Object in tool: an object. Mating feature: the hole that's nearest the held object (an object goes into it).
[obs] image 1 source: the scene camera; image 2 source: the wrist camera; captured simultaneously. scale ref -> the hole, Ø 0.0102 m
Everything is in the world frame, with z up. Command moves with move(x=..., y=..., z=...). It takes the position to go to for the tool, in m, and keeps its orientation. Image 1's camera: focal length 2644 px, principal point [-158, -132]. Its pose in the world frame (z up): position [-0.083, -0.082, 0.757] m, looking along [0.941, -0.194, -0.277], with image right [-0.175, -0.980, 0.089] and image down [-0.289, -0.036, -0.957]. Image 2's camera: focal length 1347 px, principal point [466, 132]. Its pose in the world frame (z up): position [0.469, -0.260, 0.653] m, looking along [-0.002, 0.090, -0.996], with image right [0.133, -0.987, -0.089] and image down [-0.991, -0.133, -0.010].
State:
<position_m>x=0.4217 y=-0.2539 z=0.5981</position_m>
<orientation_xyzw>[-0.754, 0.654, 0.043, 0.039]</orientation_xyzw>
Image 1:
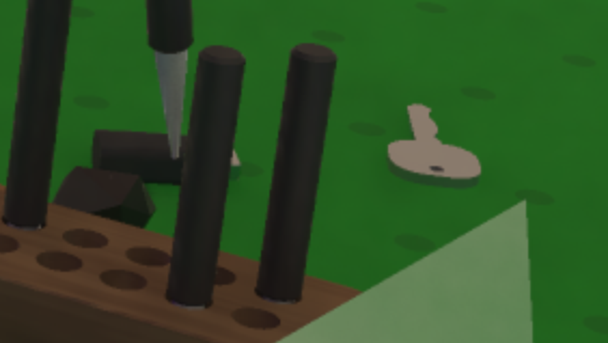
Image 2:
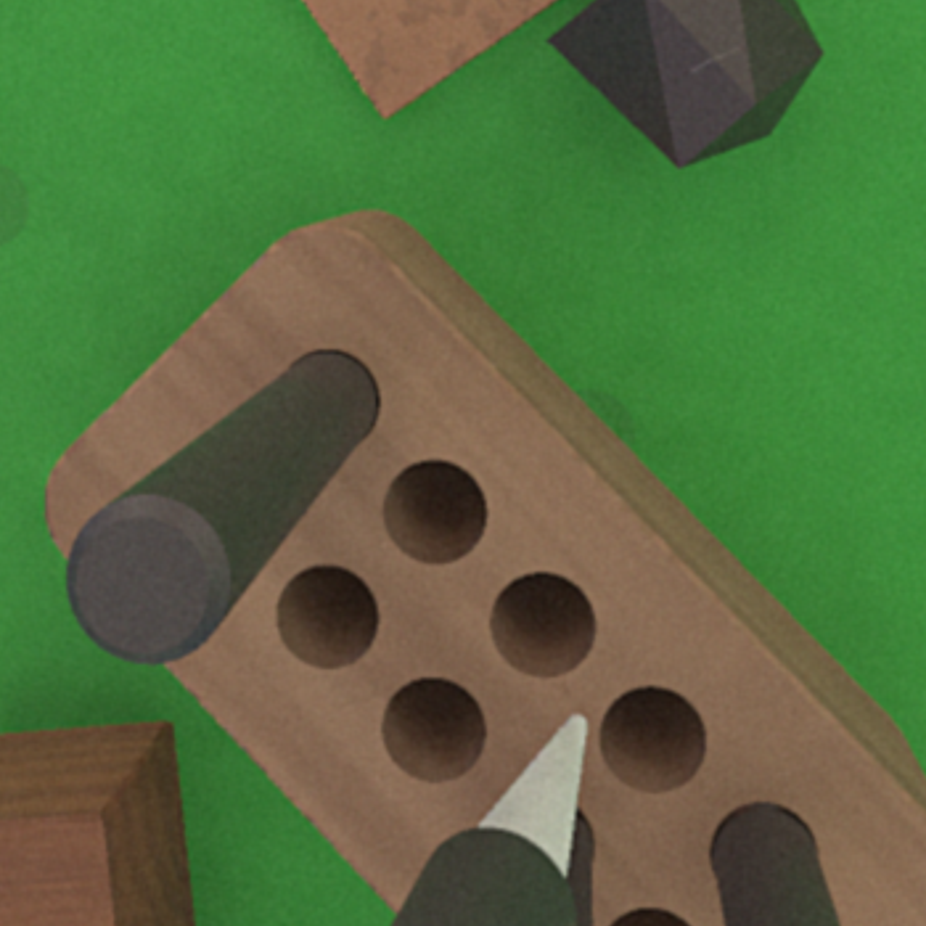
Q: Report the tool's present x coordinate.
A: 0.4217

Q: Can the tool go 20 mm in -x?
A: move(x=0.4017, y=-0.2539, z=0.5981)

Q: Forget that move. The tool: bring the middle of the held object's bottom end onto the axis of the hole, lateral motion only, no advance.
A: move(x=0.4208, y=-0.2505, z=0.5981)
